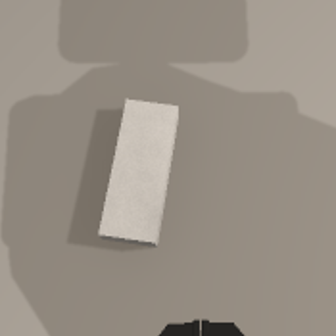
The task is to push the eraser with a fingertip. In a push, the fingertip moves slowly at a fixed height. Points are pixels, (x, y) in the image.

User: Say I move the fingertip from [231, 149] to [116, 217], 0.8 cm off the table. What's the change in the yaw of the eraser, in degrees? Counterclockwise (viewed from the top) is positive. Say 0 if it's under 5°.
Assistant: -33

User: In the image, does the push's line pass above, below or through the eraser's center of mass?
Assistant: Below it

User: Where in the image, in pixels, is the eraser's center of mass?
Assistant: [141, 171]

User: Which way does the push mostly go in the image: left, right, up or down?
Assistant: left
